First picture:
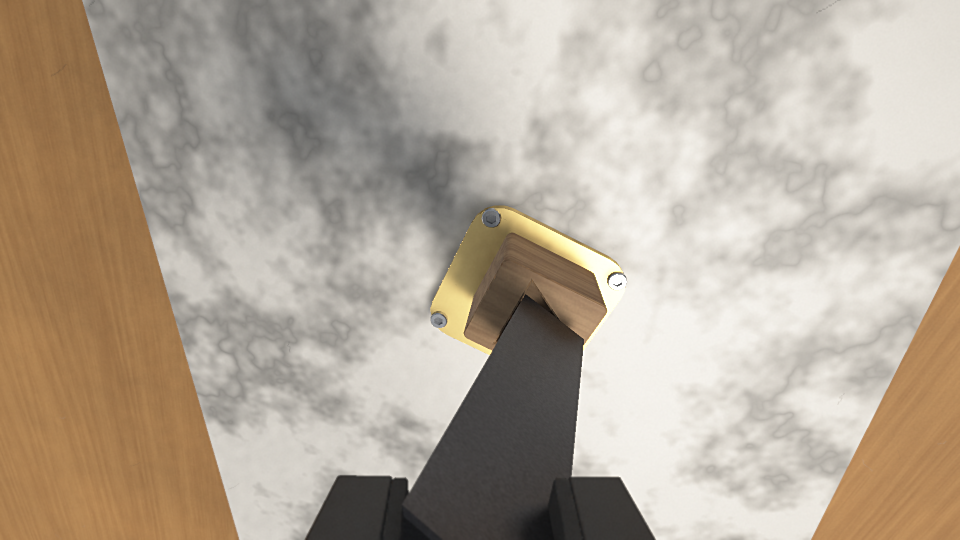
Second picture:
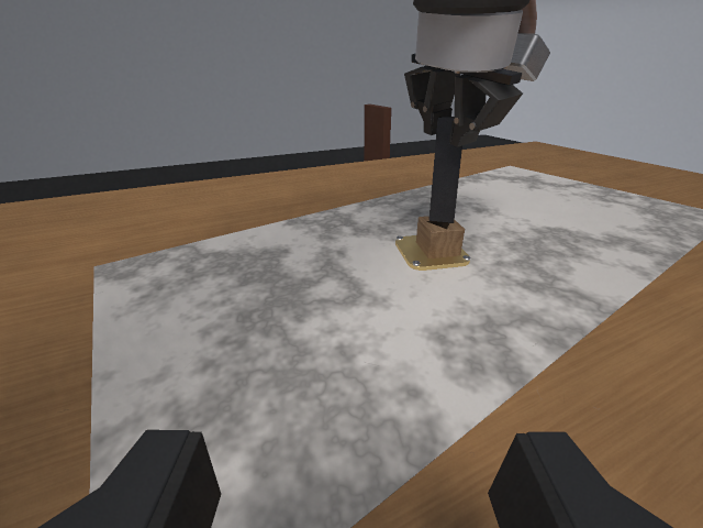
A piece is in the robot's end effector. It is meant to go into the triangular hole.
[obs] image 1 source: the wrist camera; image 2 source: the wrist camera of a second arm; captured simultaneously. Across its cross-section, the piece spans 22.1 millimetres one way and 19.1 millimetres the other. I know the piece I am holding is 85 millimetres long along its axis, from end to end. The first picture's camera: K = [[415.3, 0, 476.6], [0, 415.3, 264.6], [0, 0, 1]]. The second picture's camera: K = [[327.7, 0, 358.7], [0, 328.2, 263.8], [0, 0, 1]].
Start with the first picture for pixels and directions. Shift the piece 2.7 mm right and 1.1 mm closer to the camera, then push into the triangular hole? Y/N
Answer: No. That move goes the wrong way. Swing the piece's rear end 8.7° right and 9.7° farther from the camera, pivoting on its leading end. Roll it 22.4° clockwise, as seen from its rear end. Move the piece 2.7 mm left and 1.1 mm closer to the camera. Then push it straight in.
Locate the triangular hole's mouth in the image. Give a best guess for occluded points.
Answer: (533, 323)
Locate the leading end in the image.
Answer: (542, 330)
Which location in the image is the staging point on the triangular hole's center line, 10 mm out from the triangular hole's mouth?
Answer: (533, 340)
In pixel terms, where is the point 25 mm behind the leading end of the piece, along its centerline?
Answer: (529, 367)
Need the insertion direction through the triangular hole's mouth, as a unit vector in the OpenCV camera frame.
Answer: [0.12, -0.38, 0.92]
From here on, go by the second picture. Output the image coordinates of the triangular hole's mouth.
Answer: (440, 222)
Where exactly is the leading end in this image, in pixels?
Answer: (442, 221)
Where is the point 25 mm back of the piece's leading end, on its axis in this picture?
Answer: (445, 192)
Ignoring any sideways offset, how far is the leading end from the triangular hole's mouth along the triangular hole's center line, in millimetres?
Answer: 2.6 mm
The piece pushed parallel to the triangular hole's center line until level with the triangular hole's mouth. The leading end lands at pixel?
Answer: (442, 224)
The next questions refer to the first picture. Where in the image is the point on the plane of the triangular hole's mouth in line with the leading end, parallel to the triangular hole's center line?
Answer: (541, 326)
